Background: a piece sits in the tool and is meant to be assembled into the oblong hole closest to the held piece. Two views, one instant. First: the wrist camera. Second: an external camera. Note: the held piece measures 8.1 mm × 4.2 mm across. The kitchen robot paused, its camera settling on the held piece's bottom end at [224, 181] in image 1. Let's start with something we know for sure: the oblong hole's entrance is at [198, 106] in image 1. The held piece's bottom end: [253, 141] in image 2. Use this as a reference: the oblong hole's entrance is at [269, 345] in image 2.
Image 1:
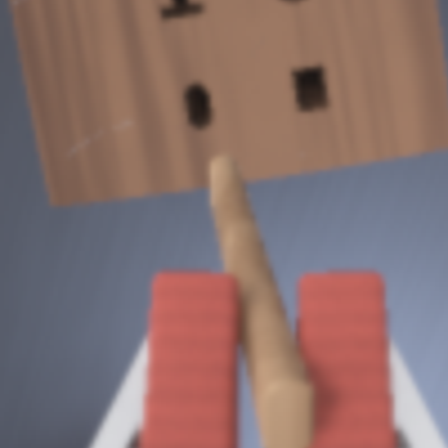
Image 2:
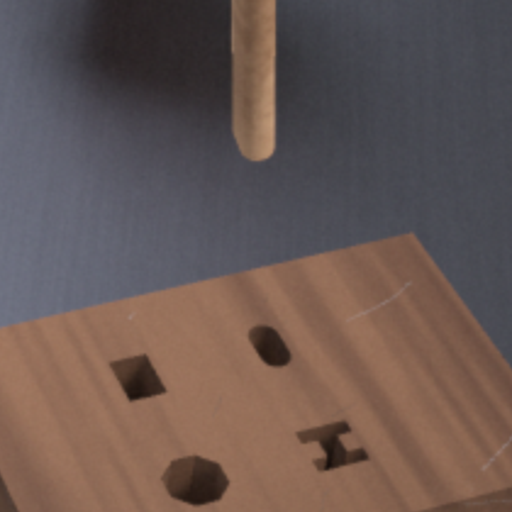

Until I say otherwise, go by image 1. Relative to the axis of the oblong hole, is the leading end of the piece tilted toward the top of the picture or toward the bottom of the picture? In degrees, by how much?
Down, 1°
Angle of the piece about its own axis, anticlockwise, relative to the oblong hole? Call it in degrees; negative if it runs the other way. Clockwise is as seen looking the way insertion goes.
-9
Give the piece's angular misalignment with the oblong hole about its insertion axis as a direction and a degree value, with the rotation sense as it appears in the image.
clockwise 9 deg
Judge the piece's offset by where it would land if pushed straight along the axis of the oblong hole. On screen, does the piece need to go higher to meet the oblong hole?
Yes
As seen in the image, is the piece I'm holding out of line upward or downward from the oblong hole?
downward
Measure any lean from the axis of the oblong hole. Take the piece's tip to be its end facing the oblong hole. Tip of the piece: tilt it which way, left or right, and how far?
7° to the right
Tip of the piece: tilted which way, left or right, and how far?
7° to the left
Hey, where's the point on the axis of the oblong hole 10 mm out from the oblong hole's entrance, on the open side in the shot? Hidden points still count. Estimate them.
[194, 120]
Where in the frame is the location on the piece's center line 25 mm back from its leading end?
[240, 243]
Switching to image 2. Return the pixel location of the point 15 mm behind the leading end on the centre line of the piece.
[253, 50]
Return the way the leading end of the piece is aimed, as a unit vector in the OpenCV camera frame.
[0.11, 0.68, 0.73]
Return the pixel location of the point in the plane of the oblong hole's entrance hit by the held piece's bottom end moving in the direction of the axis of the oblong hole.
[224, 339]
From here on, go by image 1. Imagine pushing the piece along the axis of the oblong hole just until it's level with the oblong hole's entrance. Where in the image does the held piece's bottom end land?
[232, 119]
